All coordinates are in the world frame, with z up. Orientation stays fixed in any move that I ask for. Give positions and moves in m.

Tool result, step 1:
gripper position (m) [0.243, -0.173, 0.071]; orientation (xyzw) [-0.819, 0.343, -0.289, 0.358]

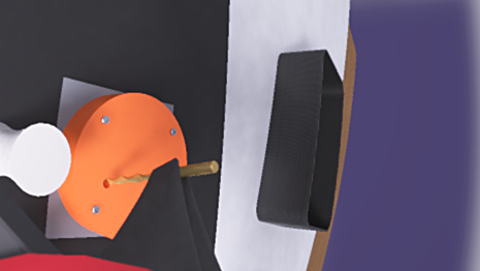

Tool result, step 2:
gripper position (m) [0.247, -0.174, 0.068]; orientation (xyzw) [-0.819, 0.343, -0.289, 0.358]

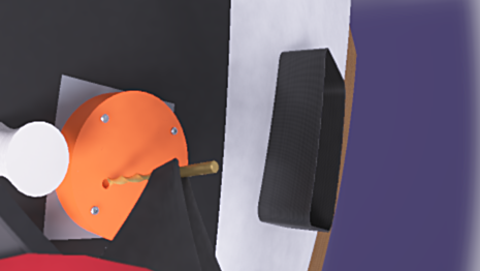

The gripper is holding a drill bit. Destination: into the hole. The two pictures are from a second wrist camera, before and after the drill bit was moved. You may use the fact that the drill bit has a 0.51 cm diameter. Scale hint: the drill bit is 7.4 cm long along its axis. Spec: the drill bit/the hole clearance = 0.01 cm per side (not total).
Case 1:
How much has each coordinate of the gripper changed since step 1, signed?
[0.004, -0.001, -0.003]
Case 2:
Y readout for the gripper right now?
-0.174 m
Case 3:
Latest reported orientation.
[-0.819, 0.343, -0.289, 0.358]
